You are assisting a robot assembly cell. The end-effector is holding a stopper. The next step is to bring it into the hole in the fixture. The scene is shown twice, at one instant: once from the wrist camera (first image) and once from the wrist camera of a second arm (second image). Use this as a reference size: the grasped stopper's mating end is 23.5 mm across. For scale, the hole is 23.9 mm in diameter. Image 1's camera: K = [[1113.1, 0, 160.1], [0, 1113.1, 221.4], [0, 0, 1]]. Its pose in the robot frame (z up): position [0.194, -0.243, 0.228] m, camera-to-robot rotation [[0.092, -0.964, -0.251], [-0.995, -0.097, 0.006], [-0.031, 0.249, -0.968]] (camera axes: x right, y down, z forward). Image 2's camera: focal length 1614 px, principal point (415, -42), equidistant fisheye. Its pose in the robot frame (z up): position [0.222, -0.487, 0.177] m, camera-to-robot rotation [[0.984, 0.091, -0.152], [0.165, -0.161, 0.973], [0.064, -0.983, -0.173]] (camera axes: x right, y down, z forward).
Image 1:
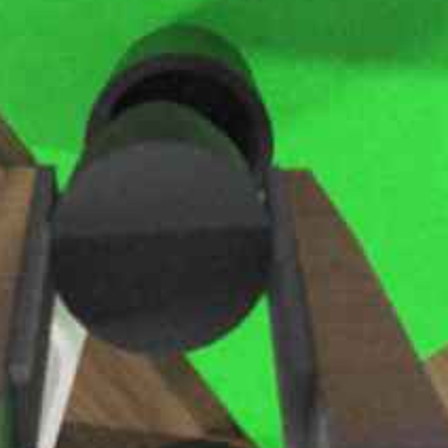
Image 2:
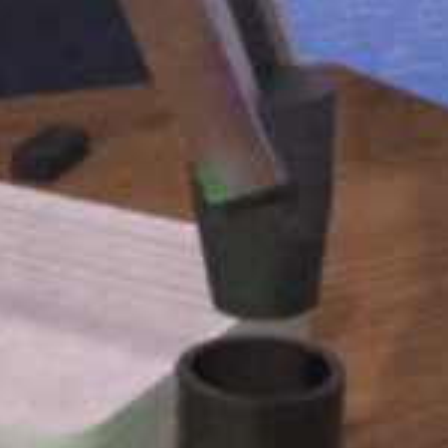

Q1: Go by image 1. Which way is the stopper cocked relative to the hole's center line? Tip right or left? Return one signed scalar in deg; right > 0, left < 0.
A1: -1.8
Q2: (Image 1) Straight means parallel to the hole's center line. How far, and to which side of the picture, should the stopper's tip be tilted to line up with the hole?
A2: 1.8° to the right
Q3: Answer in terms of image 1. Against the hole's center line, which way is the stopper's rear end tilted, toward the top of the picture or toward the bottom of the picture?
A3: down
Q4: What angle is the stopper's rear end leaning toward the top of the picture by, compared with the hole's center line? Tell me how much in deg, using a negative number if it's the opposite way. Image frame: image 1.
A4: -3.4
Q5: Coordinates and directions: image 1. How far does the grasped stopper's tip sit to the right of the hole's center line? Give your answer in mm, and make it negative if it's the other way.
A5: -2.4
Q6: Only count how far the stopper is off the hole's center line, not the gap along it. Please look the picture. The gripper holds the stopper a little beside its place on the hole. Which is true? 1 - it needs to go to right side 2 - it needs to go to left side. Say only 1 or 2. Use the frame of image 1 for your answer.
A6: 1
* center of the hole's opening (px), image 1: (178, 148)
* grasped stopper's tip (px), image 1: (160, 163)
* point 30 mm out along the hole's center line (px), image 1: (175, 193)
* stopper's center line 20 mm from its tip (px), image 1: (160, 204)
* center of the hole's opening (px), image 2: (260, 367)
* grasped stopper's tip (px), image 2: (265, 299)
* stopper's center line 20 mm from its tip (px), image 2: (262, 188)
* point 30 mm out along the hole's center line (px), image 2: (267, 200)
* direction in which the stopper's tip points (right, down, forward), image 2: [0.00, 0.98, 0.20]
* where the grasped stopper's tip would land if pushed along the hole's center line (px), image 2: (263, 361)
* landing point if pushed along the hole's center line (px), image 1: (162, 148)
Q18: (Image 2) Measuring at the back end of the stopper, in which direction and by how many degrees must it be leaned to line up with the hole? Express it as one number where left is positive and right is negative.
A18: -3.6°
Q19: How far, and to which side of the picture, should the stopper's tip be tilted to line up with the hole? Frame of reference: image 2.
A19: 3.6° to the left
